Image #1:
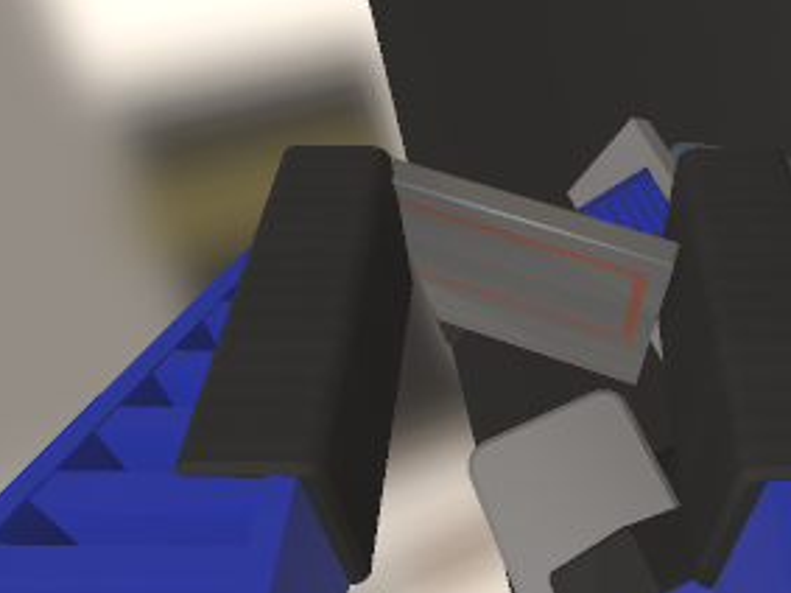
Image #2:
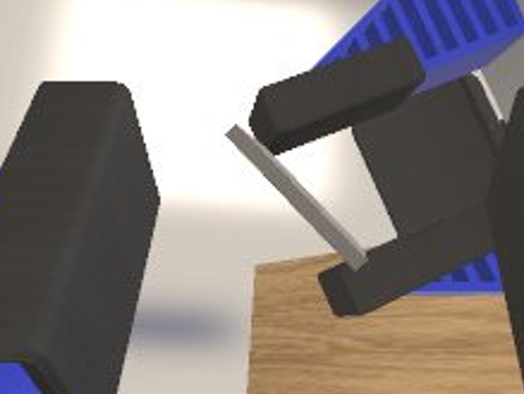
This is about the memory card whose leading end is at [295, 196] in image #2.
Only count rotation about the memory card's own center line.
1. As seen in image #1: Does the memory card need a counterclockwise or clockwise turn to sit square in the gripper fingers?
Counterclockwise
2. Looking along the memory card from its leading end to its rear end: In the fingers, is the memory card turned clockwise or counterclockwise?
Counterclockwise
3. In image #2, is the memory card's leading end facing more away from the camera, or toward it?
Toward
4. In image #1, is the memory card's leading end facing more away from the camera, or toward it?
Away
